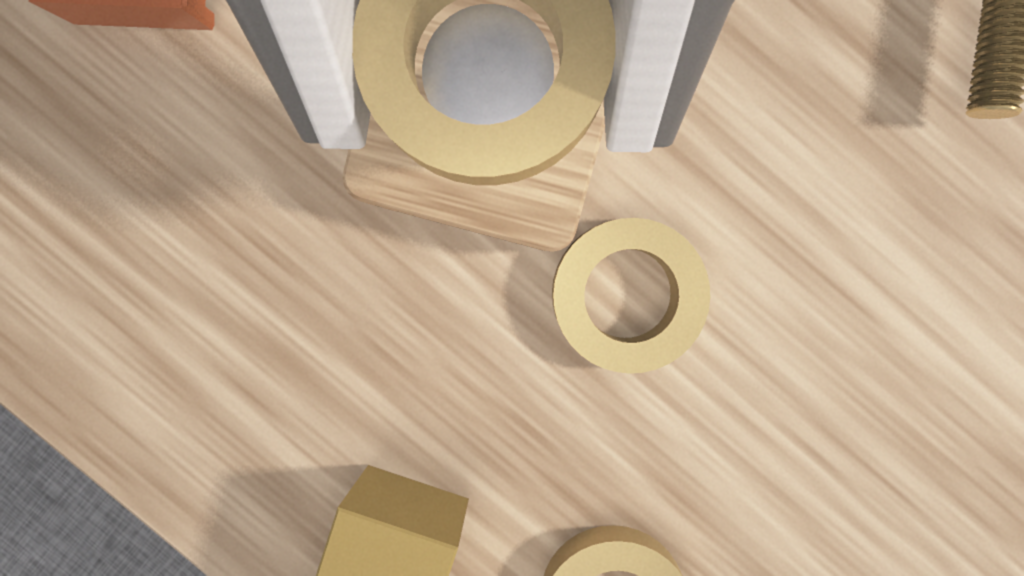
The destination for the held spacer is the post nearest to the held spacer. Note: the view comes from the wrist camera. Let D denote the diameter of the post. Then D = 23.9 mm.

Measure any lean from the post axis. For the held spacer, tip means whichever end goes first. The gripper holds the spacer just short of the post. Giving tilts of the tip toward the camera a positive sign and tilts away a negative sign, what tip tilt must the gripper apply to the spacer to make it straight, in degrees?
-2°
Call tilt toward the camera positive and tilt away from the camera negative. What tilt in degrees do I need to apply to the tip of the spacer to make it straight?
-2°
